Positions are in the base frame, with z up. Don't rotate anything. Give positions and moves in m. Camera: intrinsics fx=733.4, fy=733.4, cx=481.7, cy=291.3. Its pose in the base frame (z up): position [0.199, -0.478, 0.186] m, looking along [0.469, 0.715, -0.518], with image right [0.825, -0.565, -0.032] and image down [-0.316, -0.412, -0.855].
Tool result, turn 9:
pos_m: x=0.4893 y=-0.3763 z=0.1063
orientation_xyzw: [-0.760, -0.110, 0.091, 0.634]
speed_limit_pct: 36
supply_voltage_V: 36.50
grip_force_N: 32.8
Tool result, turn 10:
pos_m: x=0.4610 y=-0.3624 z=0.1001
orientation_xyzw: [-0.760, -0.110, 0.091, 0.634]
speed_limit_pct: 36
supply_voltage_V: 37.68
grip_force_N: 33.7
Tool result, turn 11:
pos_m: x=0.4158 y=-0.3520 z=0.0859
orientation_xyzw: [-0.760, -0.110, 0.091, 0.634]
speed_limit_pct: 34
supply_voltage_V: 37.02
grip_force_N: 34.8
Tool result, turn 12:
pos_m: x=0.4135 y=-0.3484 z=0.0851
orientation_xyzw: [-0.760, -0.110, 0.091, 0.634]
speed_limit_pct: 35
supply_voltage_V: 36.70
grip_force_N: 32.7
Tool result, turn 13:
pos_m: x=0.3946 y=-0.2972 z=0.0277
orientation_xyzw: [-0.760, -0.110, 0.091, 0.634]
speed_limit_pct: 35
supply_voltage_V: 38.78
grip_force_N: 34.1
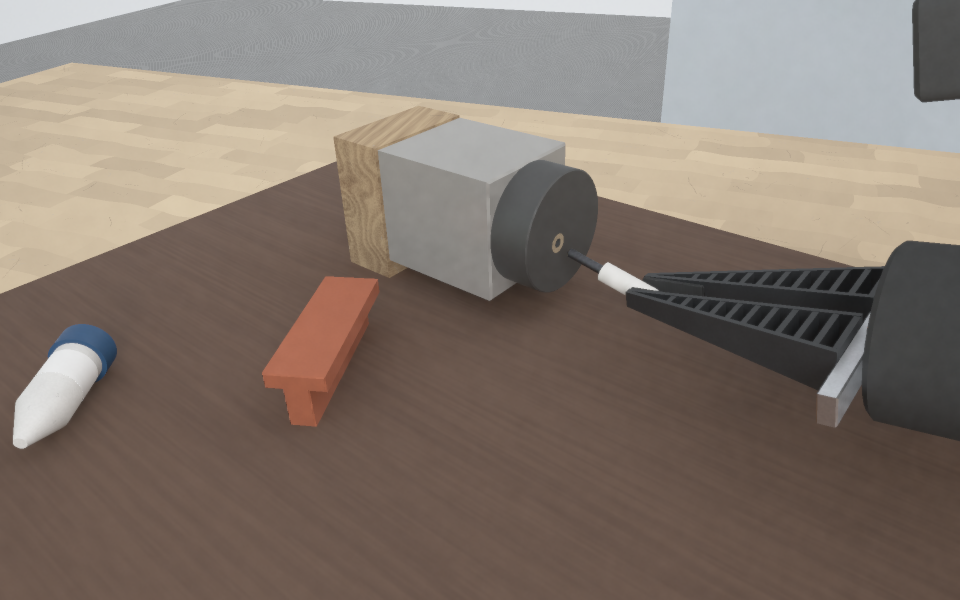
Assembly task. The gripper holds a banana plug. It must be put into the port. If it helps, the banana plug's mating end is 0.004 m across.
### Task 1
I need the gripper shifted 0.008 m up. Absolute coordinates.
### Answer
x=0.3946 y=-0.2972 z=0.0357
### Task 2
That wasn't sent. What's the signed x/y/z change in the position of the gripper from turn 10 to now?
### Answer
x=-0.0664 y=0.0652 z=-0.0724
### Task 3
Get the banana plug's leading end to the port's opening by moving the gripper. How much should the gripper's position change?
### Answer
x=-0.0001 y=0.0075 z=0.0013
